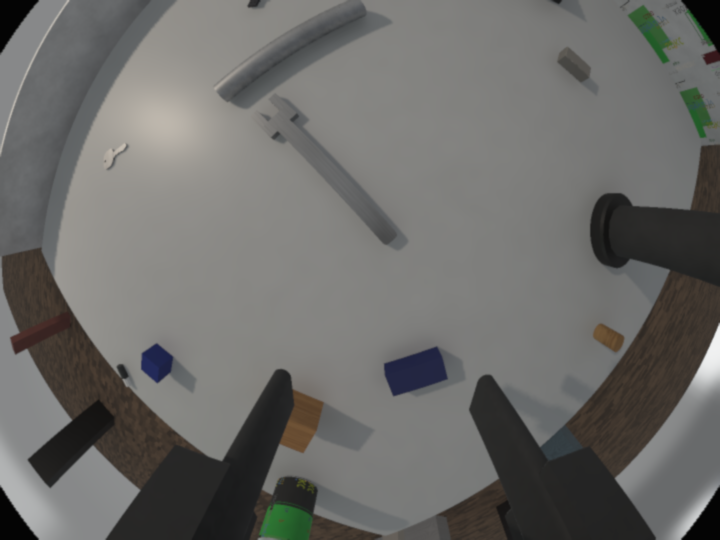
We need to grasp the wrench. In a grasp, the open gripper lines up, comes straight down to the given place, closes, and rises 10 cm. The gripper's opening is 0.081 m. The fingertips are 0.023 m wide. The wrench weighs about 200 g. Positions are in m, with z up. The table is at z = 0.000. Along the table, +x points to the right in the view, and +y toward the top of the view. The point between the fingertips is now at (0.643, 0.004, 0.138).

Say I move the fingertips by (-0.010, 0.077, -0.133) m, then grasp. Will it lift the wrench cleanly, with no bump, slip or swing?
Yes.

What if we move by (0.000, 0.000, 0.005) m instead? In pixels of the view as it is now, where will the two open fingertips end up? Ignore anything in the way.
(290, 395) and (475, 400)

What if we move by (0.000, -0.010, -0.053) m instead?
(317, 351) and (442, 356)

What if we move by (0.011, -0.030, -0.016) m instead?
(327, 415) and (470, 415)

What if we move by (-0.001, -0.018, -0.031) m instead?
(309, 382) and (447, 387)

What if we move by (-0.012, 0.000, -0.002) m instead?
(270, 383) and (446, 393)

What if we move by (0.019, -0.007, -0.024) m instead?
(341, 374) and (486, 374)

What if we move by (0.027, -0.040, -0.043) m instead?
(358, 399) and (476, 397)

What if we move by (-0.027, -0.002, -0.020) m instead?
(255, 364) and (409, 376)
